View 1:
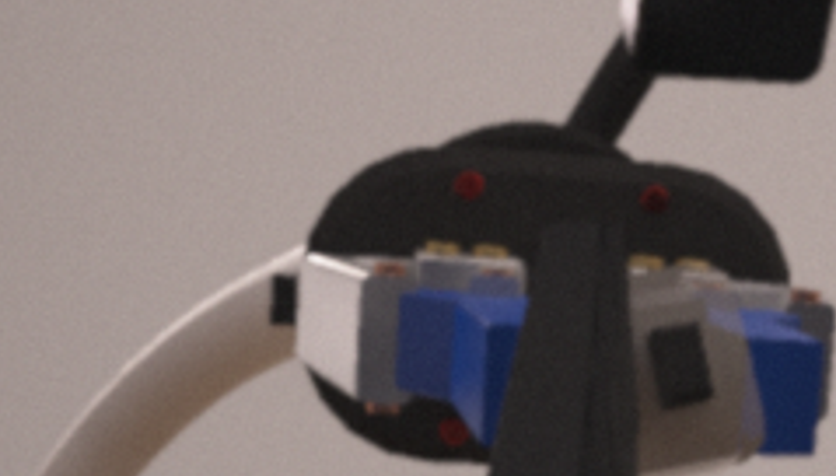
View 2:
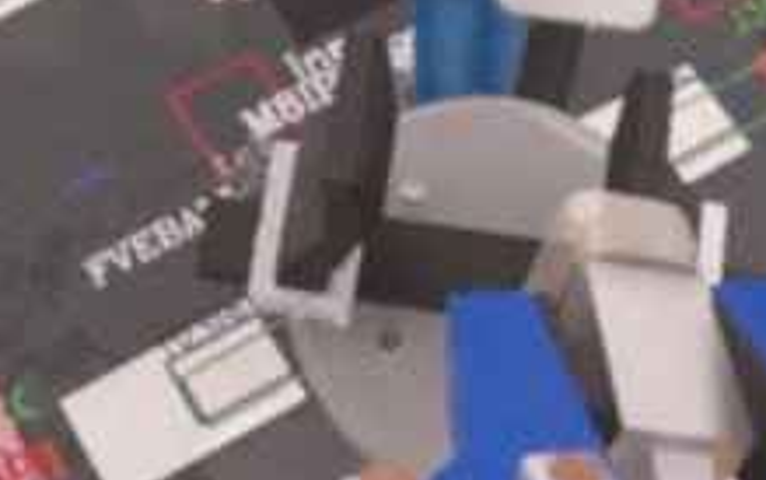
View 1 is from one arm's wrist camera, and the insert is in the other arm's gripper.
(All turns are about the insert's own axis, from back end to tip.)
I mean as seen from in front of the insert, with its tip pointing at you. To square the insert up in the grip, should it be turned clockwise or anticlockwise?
Clockwise

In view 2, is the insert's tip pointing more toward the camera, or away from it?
Away
